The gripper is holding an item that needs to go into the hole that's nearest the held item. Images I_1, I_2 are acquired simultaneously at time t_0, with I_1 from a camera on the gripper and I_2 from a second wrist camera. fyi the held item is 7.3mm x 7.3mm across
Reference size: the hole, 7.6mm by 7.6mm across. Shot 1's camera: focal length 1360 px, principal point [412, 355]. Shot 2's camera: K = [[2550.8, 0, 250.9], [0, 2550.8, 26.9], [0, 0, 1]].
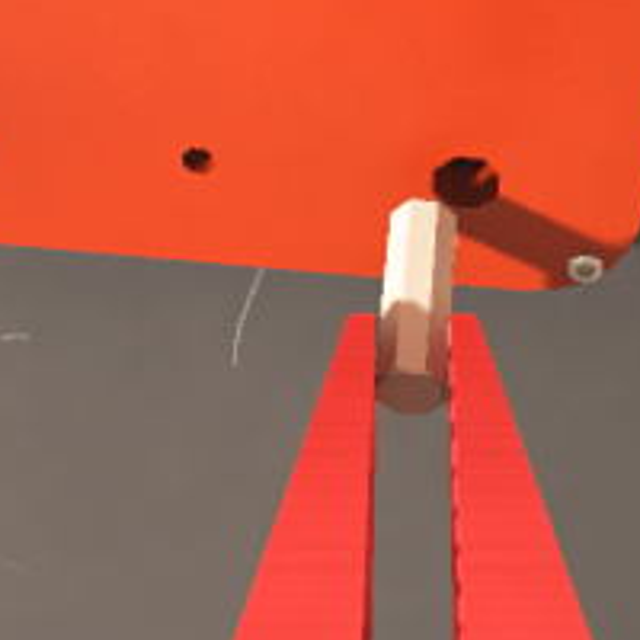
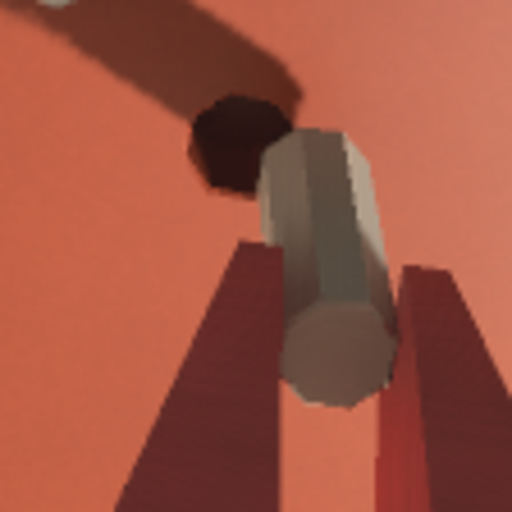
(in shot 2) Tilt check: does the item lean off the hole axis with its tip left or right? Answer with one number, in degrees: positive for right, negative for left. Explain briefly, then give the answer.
Tip at [312, 174]
20 mm back along its center line: [331, 314]
If it were straight, that would be at [327, 324]
The difference has a component of 4.5 px right
At about 16.0 px/mm, that's 4.5 / 16.0 = 0.3 mm
Its rear end leans asin(0.3 / 20) = 1° that way, so its tip points left
=> -1
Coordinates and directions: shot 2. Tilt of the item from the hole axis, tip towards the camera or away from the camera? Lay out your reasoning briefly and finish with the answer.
Tip at [312, 174]
20 mm back along its center line: [331, 314]
If it were straight, that would be at [327, 324]
The difference has a component of 9.8 px towards the camera
At about 13.75 px/mm, that's 9.8 / 13.75 = 0.7 mm
Its rear end leans asin(0.7 / 20) = 2° that way, so its tip points away from the camera
=> away
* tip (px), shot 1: [424, 222]
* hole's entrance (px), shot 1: [466, 185]
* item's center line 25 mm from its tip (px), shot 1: [410, 392]
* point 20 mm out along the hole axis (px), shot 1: [461, 308]
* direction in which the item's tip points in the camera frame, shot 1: [0.06, -0.76, 0.64]
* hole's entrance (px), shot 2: [242, 147]
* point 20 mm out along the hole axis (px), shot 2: [248, 289]
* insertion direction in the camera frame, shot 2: [-0.02, -0.42, 0.91]
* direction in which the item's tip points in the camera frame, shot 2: [-0.04, -0.38, 0.92]
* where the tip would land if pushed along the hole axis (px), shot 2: [309, 139]
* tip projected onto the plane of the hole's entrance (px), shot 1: [426, 191]
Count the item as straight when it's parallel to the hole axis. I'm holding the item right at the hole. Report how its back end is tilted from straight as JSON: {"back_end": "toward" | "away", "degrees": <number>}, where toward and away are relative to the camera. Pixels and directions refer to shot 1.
{"back_end": "away", "degrees": 2}
